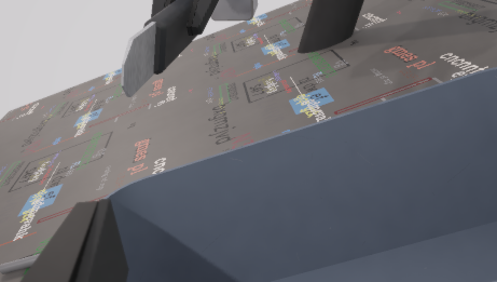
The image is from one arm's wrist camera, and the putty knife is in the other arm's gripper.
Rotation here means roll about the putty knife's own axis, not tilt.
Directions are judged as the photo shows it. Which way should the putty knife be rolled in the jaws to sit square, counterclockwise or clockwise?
Counterclockwise
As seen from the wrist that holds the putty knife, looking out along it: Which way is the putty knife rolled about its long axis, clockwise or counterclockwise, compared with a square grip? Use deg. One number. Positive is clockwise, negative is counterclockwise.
-8
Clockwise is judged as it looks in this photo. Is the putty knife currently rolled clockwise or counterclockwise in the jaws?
Clockwise
